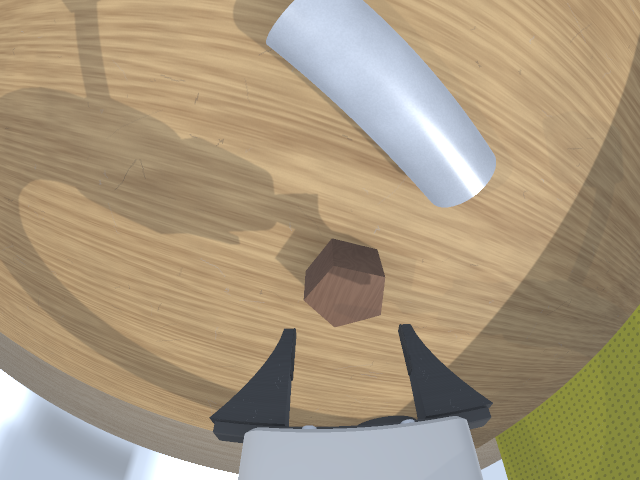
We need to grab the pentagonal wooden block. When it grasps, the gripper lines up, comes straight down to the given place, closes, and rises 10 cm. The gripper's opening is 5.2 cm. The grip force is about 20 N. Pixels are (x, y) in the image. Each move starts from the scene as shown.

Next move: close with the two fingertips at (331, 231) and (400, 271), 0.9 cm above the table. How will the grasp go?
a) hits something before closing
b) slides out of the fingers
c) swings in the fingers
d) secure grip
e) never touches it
b

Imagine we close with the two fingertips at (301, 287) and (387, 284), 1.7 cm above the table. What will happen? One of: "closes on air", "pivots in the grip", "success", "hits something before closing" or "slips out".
success

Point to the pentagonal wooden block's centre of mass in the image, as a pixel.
(346, 283)

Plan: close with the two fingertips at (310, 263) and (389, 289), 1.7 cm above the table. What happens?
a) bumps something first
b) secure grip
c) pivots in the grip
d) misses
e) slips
b

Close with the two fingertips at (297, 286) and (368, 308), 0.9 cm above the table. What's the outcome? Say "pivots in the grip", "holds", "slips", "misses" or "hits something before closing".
slips

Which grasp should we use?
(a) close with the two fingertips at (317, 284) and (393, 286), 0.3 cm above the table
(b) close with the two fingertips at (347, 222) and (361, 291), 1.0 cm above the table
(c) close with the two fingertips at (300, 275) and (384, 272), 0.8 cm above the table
(c)

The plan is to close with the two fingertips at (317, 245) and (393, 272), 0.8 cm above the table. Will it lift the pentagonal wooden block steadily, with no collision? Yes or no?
Yes

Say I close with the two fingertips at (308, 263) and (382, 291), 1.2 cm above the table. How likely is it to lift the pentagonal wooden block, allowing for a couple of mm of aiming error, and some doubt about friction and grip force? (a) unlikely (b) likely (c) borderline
c

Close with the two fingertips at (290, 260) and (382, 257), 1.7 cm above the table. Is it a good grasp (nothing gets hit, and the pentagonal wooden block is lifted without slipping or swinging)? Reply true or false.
false

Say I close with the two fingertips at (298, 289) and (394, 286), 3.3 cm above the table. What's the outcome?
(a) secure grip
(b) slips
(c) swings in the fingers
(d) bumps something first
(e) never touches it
e
